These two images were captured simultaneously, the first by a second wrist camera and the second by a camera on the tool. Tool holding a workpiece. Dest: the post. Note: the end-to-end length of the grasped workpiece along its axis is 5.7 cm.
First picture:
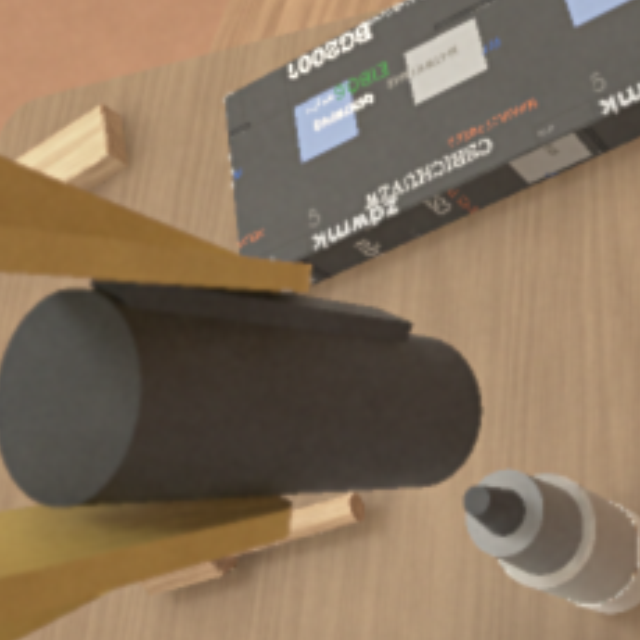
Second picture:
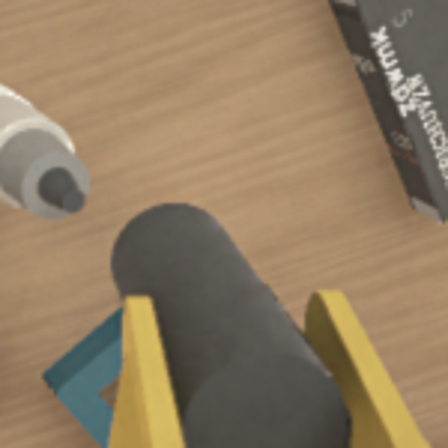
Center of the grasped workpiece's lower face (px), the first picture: (419, 411)
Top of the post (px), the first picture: (475, 500)
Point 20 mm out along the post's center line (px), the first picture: (406, 469)
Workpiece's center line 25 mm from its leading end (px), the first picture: (294, 405)
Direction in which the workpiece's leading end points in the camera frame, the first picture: [0.54, 0.16, 0.83]
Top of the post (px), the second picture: (74, 201)
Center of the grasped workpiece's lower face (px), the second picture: (170, 259)
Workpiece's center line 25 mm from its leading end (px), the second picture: (205, 321)
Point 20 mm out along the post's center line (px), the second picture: (118, 239)
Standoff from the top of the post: 24.8 mm
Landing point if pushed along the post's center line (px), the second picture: (111, 211)
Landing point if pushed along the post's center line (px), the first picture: (503, 455)
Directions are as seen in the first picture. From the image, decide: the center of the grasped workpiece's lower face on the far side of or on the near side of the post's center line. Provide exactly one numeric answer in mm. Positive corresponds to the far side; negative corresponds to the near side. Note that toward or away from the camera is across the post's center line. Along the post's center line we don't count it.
-1.1
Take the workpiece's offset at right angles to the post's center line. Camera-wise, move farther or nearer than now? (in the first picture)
Farther
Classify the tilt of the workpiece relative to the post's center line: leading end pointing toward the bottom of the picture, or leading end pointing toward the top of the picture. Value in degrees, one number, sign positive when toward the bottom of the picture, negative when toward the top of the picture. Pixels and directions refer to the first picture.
-14
